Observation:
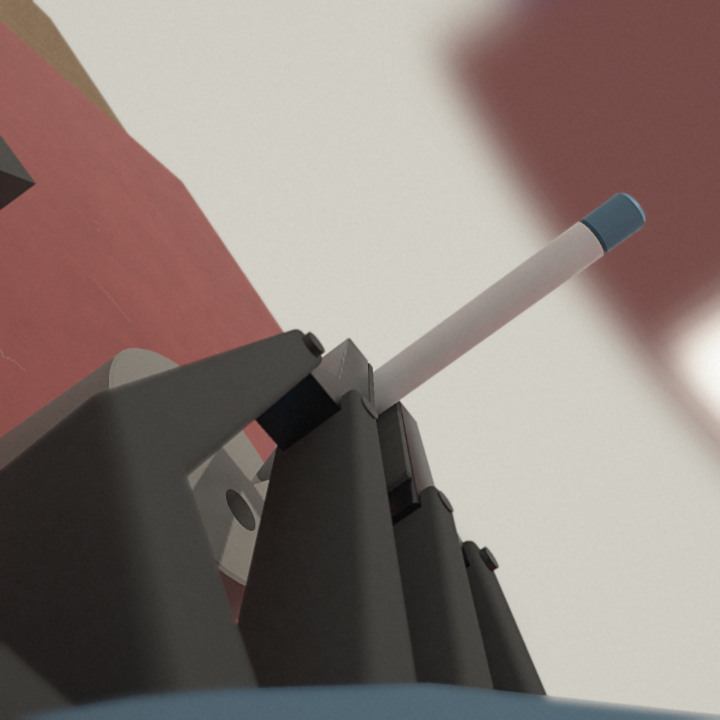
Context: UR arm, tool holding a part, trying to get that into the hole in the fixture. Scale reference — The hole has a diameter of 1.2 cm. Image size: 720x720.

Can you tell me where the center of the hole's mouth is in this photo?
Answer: (240, 509)

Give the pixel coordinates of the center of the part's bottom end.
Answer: (251, 483)

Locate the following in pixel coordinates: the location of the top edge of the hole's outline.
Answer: (227, 489)

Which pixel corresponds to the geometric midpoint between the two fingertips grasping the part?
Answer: (364, 395)

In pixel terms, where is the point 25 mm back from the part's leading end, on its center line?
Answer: (323, 431)

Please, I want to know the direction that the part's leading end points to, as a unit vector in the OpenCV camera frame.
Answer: [-0.79, 0.59, 0.17]

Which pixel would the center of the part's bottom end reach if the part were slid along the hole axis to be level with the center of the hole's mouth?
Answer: (247, 486)

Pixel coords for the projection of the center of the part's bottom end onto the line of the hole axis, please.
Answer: (245, 506)

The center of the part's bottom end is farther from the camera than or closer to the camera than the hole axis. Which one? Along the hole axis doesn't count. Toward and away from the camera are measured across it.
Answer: Farther

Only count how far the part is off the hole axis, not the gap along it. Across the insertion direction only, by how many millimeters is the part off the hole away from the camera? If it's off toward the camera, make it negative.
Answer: +13 mm

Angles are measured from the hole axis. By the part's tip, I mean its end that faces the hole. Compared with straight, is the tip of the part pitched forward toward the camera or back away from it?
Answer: The tip is pitched back away from the camera.

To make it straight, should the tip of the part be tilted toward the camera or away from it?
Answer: The tip should be tilted 7° toward the camera.

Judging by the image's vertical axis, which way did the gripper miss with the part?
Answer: Up

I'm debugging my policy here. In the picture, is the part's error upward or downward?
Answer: Upward
